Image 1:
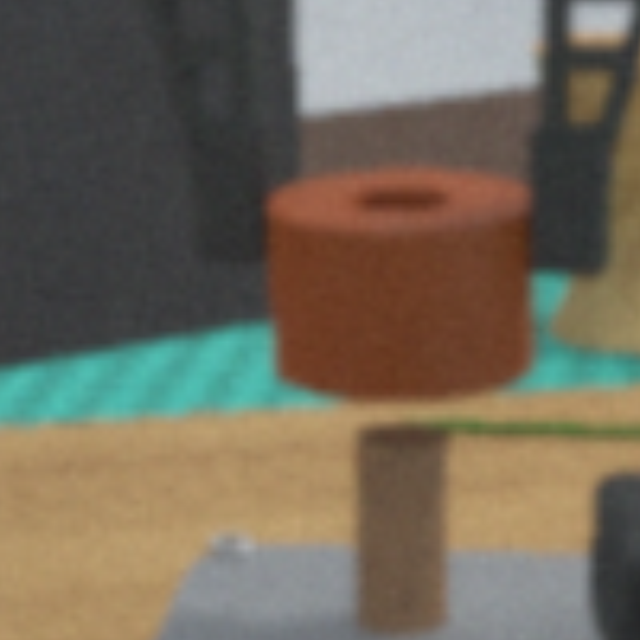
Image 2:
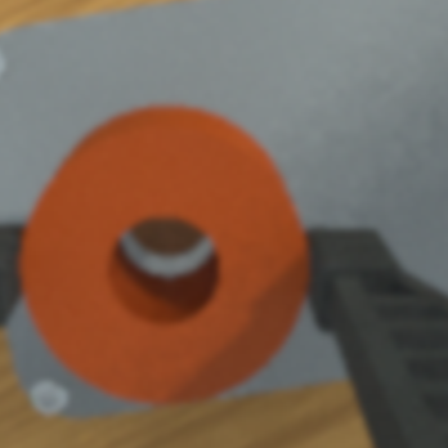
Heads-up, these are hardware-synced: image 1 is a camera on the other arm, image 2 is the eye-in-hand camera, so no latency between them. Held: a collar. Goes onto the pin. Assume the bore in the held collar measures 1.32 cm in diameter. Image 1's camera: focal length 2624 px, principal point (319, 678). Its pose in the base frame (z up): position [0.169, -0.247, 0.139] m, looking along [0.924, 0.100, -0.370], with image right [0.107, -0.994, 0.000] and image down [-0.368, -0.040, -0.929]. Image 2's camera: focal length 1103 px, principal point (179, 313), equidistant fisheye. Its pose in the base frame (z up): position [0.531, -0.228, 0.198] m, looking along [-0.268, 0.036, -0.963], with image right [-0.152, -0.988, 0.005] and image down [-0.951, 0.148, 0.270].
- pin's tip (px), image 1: (402, 434)
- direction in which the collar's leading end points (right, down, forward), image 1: [0.03, 0.92, 0.40]
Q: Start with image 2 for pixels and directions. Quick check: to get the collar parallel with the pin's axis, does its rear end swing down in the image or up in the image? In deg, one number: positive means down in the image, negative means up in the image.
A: -2
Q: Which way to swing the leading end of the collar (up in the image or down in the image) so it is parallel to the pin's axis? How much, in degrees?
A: down, 2 degrees
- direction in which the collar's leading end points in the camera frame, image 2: [0.01, -0.30, 0.95]
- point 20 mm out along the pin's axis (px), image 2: (167, 244)
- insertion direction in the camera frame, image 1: [0.00, 0.93, 0.37]
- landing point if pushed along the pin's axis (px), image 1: (402, 434)
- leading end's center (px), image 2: (168, 228)
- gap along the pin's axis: 9 mm
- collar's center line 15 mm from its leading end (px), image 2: (165, 256)
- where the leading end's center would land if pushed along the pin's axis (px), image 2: (168, 215)
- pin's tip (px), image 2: (168, 215)
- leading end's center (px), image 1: (403, 365)
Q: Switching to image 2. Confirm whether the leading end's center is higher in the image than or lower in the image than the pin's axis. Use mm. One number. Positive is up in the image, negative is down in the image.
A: 0
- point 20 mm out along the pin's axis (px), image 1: (404, 285)
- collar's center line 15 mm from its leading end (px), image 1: (401, 253)
